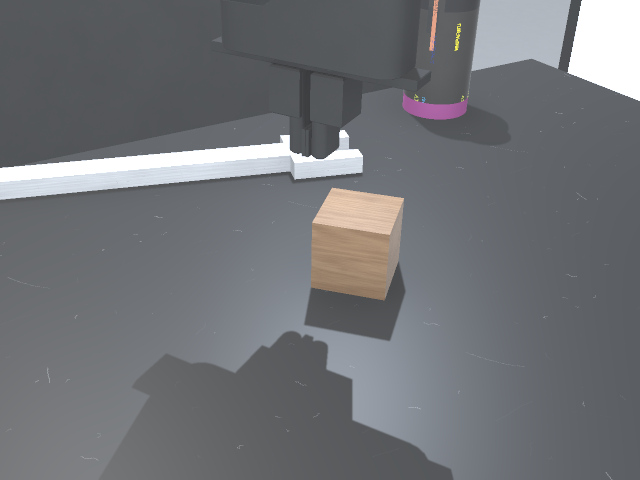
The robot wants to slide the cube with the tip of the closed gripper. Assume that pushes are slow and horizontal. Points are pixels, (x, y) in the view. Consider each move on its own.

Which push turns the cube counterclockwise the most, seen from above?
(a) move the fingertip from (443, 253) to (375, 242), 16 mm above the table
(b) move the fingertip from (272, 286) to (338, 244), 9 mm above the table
(a)
